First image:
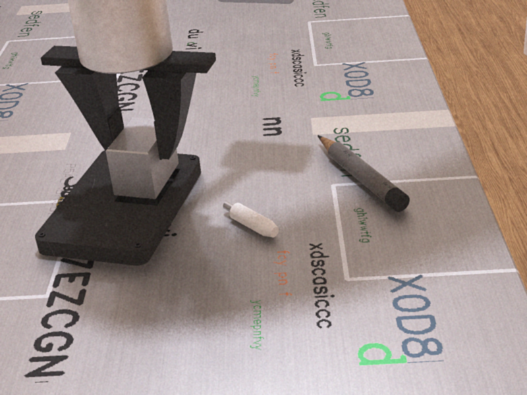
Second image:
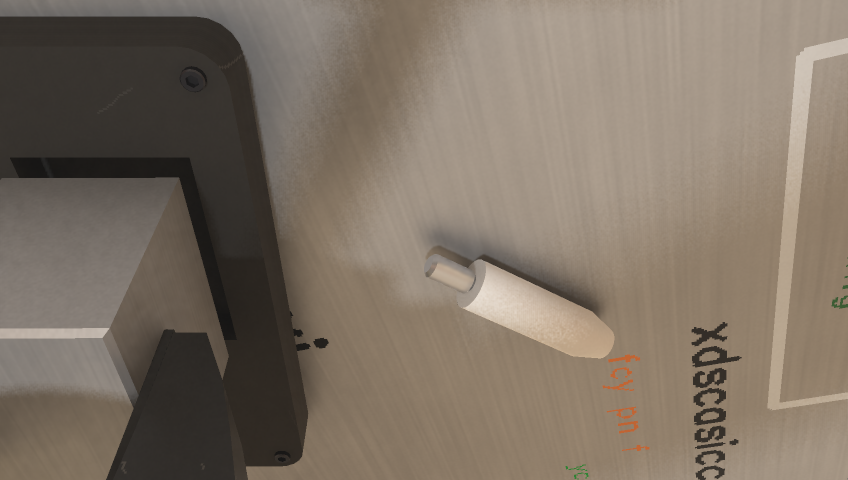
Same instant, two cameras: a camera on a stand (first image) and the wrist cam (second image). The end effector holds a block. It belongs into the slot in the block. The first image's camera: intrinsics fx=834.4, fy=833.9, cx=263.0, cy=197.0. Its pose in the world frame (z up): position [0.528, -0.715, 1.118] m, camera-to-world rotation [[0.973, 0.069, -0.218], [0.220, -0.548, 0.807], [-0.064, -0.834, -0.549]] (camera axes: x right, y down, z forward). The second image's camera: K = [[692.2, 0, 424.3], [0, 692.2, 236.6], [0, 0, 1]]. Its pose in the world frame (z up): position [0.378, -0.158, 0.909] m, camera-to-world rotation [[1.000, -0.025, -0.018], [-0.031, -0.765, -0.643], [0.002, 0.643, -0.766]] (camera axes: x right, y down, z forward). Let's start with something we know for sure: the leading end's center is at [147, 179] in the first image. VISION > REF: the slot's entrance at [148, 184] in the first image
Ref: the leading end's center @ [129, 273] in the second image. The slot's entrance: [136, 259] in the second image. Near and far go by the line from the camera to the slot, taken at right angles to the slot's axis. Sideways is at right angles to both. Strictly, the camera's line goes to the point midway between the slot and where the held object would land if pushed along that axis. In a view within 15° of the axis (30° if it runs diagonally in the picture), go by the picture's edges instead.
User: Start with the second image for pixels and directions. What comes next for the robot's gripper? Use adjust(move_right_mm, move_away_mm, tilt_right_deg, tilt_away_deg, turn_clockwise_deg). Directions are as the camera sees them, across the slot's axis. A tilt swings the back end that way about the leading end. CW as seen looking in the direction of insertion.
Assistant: adjust(-0.1, -0.1, 0, 0, 0)
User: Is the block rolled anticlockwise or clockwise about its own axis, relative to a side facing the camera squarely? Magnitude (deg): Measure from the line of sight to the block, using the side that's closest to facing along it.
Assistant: 32° anticlockwise
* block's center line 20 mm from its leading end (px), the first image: [143, 155]
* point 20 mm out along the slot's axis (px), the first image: [144, 160]
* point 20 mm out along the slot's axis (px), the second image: [100, 333]
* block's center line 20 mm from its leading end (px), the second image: [92, 352]
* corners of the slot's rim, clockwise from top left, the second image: [9, 157], [189, 157], [237, 339], [93, 340]
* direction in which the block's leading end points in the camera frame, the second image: [0.00, -0.64, 0.77]
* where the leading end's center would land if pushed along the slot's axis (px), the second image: [136, 259]
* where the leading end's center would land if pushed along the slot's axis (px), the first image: [148, 184]
